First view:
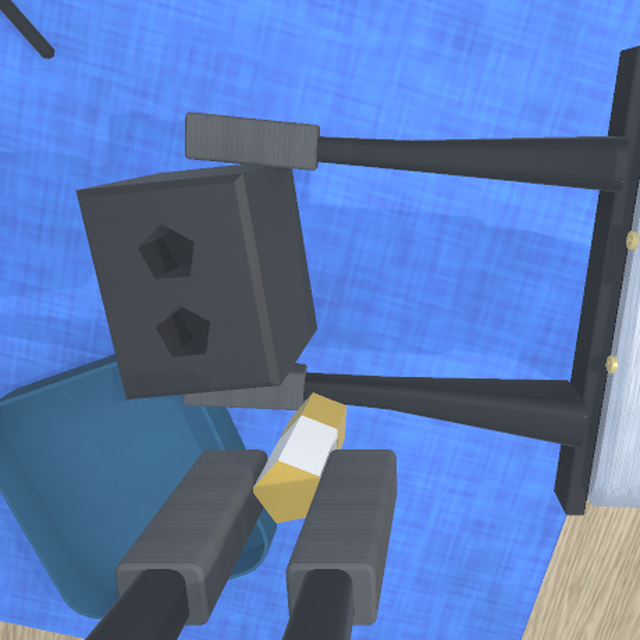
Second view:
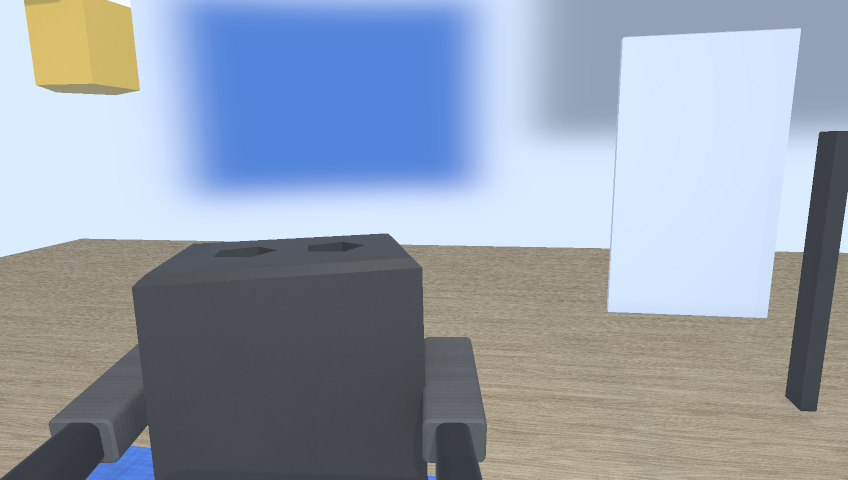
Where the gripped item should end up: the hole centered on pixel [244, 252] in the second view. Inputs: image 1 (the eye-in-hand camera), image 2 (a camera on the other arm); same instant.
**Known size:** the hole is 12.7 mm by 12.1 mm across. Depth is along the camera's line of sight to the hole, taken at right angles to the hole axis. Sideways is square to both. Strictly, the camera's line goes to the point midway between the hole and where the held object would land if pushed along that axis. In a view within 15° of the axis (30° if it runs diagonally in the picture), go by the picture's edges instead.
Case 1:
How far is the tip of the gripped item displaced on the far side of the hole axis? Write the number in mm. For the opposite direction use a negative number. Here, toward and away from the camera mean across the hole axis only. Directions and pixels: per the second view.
-31
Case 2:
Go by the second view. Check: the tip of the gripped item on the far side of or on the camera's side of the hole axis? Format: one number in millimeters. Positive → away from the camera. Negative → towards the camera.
-31
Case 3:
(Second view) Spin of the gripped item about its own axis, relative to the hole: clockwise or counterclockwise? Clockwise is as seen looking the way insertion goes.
Counterclockwise
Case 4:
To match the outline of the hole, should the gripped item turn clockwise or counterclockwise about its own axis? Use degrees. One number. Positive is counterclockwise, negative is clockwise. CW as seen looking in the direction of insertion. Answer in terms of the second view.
-7
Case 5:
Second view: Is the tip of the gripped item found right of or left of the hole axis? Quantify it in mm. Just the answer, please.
20 mm left
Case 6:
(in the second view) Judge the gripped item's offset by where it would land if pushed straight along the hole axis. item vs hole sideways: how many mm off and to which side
20 mm, left
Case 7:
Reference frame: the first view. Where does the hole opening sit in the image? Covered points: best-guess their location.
(184, 333)
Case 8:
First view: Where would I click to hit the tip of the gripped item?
(321, 419)
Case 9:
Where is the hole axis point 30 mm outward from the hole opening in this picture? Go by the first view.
(123, 382)
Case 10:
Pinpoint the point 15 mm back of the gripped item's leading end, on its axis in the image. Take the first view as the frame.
(304, 457)
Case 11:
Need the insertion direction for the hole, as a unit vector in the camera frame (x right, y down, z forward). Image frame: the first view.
[0.01, -0.27, 0.96]
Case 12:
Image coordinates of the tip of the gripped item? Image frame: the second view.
(89, 89)
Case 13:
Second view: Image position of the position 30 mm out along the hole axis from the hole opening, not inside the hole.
(231, 102)
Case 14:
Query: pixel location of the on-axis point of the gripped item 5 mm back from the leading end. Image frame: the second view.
(84, 48)
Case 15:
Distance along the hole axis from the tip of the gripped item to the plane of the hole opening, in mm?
28 mm
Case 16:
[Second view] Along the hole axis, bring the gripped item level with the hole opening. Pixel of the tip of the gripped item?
(116, 301)
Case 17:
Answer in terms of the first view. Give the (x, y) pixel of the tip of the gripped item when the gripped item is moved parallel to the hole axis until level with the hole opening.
(344, 368)
